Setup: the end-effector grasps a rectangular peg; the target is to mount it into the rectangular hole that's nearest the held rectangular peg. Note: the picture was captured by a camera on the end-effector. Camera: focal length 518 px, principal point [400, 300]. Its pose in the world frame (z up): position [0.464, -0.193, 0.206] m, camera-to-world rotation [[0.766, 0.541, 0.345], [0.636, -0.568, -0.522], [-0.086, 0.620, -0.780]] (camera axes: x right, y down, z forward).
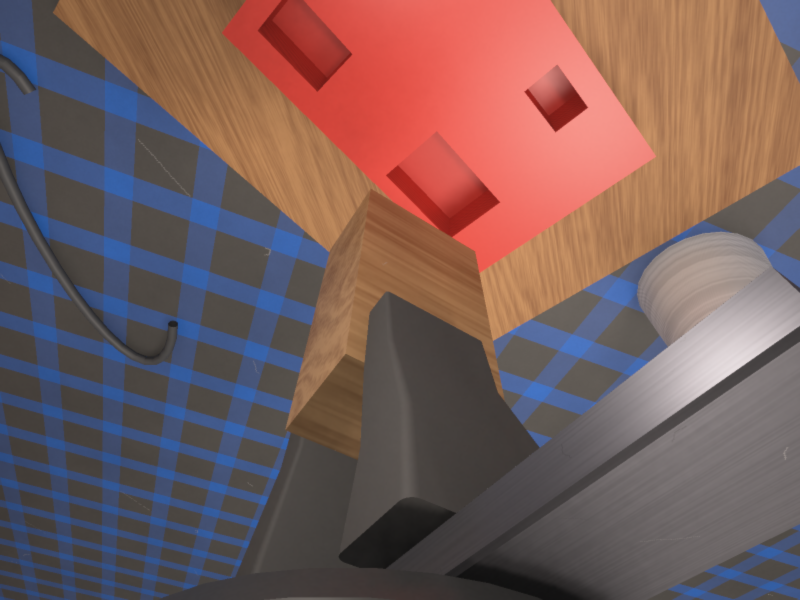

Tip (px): [402, 250]
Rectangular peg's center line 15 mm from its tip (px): [401, 277]
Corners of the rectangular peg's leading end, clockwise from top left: [370, 188], [475, 251], [429, 304], [330, 250]
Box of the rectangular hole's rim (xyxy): [385, 131, 500, 239]
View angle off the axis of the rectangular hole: 26°
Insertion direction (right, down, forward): [0.09, -0.62, 0.78]
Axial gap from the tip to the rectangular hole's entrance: 72.7 mm
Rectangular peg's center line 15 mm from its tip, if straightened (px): [398, 279]
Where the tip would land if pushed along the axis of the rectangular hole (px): [416, 155]

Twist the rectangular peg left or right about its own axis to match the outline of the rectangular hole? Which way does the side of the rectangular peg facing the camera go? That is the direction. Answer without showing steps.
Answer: Right

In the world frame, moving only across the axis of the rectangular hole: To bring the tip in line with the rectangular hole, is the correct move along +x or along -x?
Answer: +x

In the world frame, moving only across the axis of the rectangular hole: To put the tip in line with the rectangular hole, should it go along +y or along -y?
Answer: -y

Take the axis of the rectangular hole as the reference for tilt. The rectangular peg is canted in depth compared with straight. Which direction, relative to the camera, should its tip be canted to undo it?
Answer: Toward the camera

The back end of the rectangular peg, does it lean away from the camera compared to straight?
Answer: No

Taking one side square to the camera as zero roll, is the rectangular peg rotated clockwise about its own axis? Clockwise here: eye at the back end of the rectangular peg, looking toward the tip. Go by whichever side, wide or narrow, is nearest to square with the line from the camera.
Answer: Yes

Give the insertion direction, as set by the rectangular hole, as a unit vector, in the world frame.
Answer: [0.00, 0.00, -1.00]

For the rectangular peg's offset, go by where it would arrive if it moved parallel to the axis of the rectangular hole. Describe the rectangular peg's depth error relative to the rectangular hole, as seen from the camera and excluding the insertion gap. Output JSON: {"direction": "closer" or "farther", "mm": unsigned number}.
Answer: {"direction": "closer", "mm": 13.9}

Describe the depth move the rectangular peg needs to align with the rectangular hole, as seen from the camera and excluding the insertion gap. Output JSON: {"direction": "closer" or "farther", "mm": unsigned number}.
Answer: {"direction": "farther", "mm": 13.9}

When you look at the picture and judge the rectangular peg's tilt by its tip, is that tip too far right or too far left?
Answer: The tip is too far left.

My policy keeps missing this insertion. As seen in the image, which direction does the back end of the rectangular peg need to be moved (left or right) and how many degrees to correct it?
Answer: Left, 4 degrees

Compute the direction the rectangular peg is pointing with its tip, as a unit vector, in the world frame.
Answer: [-0.02, -0.08, -1.00]
